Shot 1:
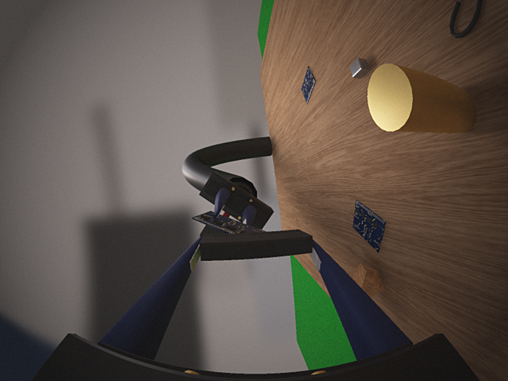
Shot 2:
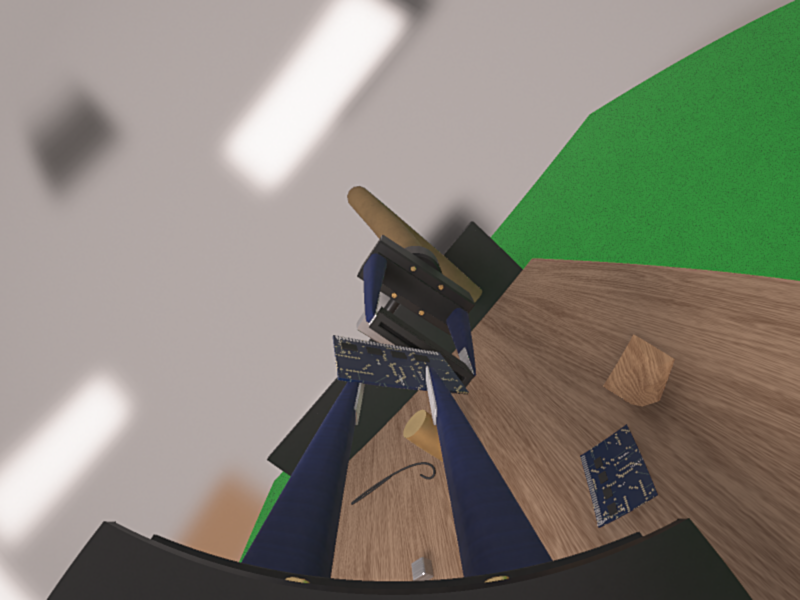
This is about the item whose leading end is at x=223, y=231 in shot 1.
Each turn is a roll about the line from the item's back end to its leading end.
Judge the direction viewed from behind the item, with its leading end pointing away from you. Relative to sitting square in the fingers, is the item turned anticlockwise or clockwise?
Clockwise
